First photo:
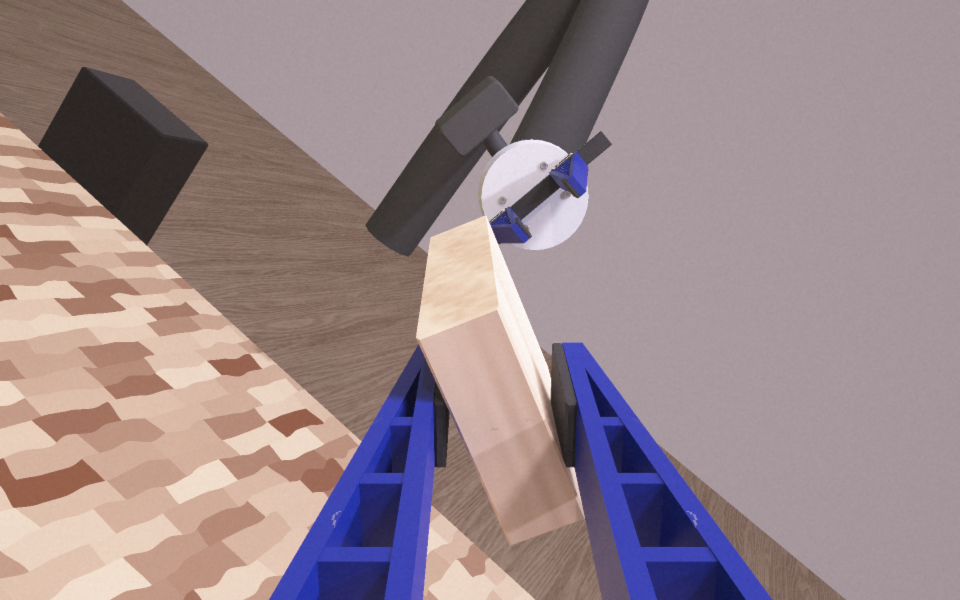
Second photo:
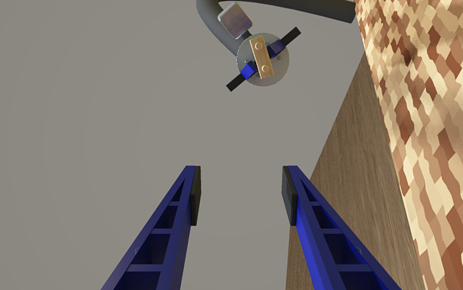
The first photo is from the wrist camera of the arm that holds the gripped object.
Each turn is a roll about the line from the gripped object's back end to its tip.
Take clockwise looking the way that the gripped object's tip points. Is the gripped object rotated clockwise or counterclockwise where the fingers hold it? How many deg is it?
22° counterclockwise
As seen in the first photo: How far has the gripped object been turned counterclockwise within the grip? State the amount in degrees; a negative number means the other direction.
22
